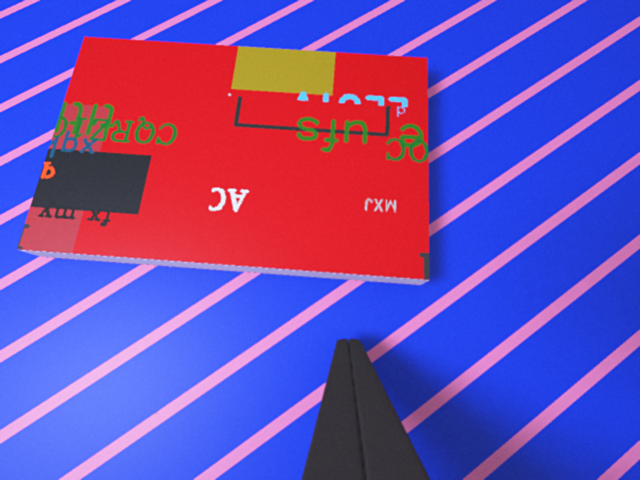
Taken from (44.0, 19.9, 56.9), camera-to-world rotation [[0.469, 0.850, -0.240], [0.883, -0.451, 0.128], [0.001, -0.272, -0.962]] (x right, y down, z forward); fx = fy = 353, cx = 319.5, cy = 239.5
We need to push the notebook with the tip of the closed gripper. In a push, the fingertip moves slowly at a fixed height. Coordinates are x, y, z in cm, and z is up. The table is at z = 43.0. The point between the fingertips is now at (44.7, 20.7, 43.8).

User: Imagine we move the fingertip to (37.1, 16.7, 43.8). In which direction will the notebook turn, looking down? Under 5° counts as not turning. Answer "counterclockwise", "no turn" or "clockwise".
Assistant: clockwise

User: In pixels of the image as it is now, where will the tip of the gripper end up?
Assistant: (164, 217)
